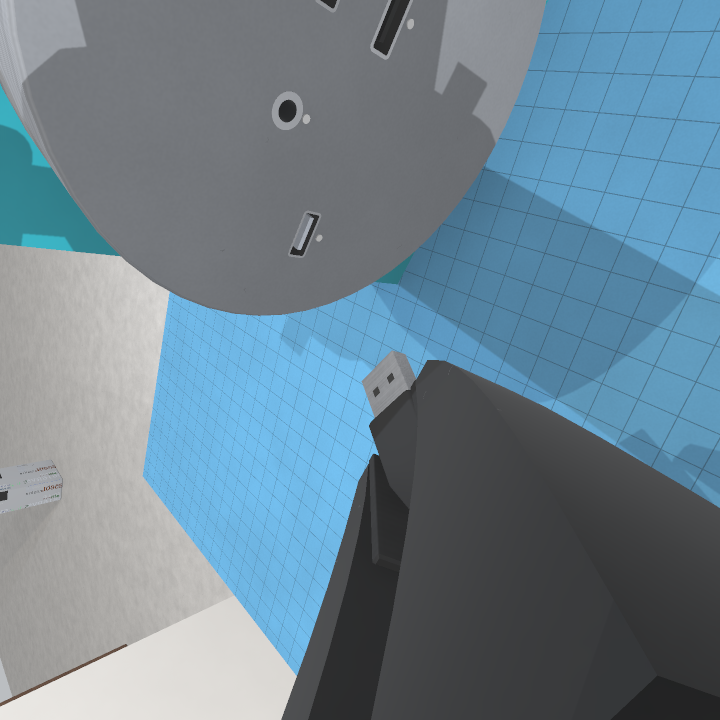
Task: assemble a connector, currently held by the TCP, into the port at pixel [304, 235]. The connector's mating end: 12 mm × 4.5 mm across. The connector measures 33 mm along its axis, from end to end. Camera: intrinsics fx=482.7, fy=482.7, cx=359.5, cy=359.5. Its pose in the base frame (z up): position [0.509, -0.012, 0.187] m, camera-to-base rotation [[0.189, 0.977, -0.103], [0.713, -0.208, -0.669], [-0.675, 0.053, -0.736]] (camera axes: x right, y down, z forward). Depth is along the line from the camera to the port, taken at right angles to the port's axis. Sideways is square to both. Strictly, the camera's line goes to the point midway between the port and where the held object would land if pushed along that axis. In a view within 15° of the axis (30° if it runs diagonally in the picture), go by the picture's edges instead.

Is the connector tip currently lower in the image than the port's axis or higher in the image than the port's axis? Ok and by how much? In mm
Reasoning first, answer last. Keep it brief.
Leading end at (382, 367), port at (304, 235)
Gap along the axis ≈ 42.6 mm
Pushed straight in, it lands at (287, 273)
Its miss has a component of 39.8 px toward the bottom of the picture
Scale that way ≈ 3.63 px/mm
Offset = 39.8 / 3.63 = 11.0 mm
Answer: 11.0 mm lower
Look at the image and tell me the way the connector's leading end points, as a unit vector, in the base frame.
[-0.86, -0.43, -0.27]
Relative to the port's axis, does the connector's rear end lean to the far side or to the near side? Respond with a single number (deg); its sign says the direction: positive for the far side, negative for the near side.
-9
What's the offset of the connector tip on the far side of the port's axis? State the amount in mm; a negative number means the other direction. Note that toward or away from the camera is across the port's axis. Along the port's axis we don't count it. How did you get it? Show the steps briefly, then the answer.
Leading end at (382, 367), port at (304, 235)
Gap along the axis ≈ 42.6 mm
Pushed straight in, it lands at (287, 273)
Its miss has a component of 13.4 px to the far side
Scale that way ≈ 2.61 px/mm
Offset = 13.4 / 2.61 = 5.1 mm
Answer: 5.1
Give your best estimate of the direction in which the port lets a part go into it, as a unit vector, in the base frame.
[-0.76, -0.65, 0.00]
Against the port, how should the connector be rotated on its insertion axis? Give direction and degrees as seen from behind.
Anticlockwise 4°
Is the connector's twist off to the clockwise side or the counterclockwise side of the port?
clockwise
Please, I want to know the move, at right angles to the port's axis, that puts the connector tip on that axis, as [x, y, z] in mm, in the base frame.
[-7.8, 9.2, -0.3]
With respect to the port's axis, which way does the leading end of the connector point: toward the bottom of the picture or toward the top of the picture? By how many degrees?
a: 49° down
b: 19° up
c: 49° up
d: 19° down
b
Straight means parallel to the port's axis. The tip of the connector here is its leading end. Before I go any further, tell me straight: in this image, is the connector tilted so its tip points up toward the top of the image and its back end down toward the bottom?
Yes
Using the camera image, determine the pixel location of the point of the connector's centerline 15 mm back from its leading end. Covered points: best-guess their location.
(404, 420)
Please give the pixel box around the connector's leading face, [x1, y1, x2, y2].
[360, 349, 405, 383]
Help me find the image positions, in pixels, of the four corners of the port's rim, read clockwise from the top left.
(306, 212), (319, 215), (302, 256), (289, 254)
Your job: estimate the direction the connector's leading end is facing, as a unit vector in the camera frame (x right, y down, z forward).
[-0.28, -0.77, 0.58]
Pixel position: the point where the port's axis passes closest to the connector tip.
(407, 325)
